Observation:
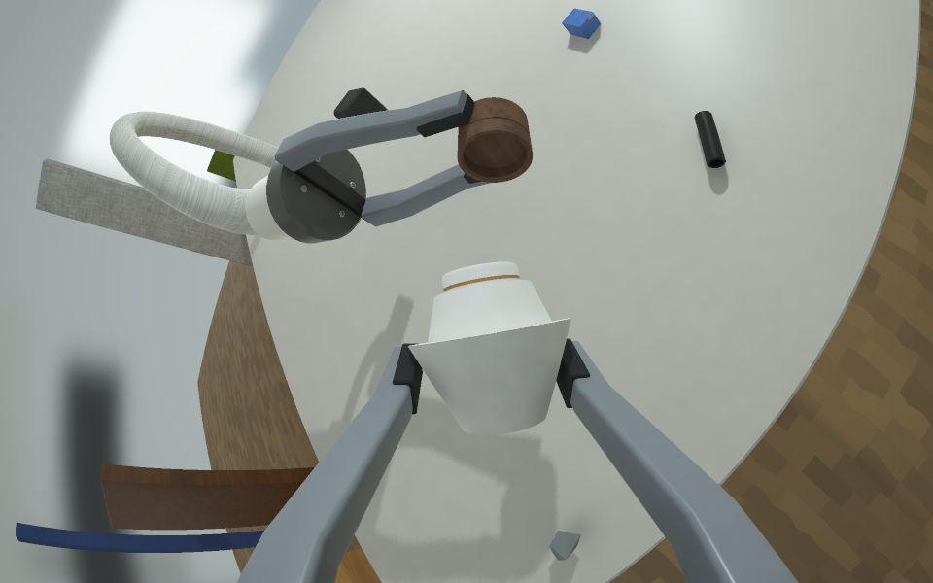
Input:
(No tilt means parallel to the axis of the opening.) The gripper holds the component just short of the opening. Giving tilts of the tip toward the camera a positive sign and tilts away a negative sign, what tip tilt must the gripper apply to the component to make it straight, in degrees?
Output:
-19°

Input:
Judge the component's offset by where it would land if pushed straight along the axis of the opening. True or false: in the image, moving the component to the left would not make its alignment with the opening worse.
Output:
False

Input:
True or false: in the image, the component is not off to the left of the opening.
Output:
False

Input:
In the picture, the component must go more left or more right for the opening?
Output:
More right

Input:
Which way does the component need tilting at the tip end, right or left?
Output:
Right
